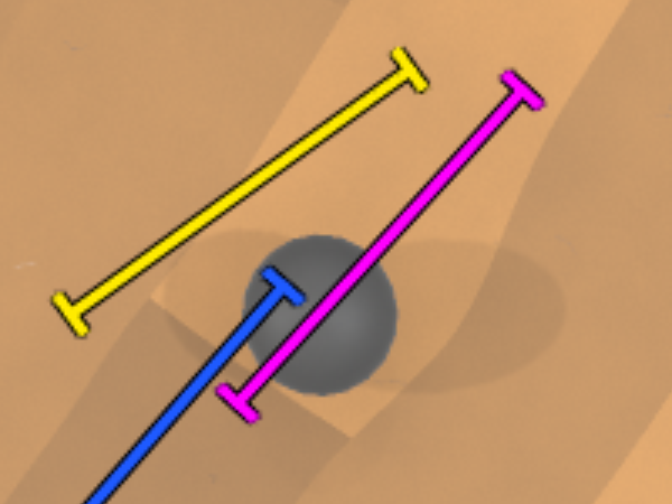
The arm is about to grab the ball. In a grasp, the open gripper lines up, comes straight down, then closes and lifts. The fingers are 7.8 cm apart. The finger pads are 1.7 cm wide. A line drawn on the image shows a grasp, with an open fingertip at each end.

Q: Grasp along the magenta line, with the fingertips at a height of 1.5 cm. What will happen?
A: It's held firmly, and lifts cleanly.
